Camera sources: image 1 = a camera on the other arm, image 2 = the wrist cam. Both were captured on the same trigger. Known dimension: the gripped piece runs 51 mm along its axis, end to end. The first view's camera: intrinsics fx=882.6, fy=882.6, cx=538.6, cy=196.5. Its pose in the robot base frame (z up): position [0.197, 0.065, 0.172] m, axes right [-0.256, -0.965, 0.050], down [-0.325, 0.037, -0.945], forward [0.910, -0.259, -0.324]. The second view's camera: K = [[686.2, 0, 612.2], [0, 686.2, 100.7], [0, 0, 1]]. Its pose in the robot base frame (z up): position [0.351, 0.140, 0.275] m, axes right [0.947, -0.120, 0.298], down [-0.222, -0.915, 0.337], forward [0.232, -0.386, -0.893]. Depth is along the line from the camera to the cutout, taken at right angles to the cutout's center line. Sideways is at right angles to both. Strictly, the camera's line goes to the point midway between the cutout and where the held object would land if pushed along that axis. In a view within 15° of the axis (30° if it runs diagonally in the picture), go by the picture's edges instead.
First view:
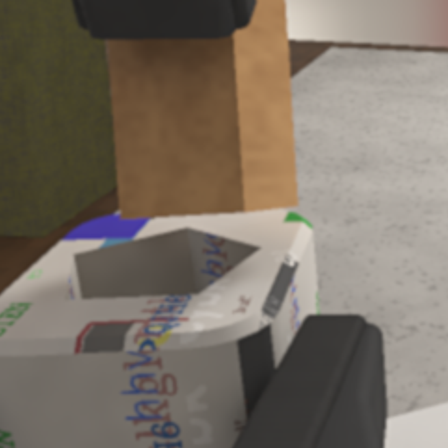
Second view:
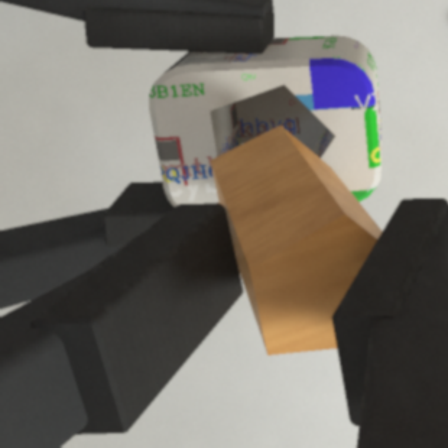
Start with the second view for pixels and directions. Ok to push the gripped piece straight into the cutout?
Not yet. Swing the gripped piece's back end 15° to the left and 9° away from the viewer, pivoting on its tip. Roll it 2° clockwise, as seen from its back end. Shift the gripped piece 0.0029 m to the left and 0.0058 m toward the viewer. Then slide it straight in.
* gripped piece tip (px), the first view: (203, 212)
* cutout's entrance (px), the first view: (159, 262)
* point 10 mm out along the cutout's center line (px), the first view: (148, 191)
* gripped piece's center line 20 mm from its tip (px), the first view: (193, 59)
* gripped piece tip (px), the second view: (270, 181)
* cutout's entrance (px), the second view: (270, 141)
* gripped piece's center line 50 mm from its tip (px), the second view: (328, 286)
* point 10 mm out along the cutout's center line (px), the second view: (263, 158)
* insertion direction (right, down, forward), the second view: [-0.30, -0.29, 0.91]
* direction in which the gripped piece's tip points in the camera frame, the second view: [-0.57, -0.23, 0.79]
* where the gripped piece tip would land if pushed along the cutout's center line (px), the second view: (275, 168)
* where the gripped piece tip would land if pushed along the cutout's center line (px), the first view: (209, 260)
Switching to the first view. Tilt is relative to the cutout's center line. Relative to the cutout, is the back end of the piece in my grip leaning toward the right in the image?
Yes
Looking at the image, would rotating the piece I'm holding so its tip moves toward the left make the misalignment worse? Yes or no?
Yes
